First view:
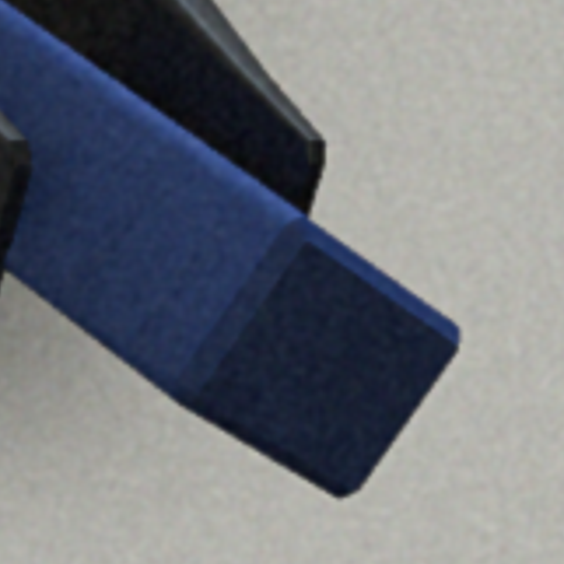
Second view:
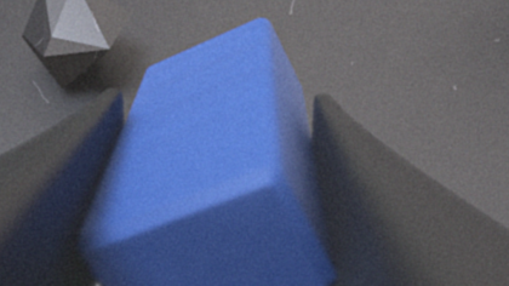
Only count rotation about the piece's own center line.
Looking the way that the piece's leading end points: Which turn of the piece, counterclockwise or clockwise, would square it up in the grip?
Clockwise
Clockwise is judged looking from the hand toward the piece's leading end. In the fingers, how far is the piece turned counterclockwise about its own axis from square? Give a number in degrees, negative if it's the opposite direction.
26
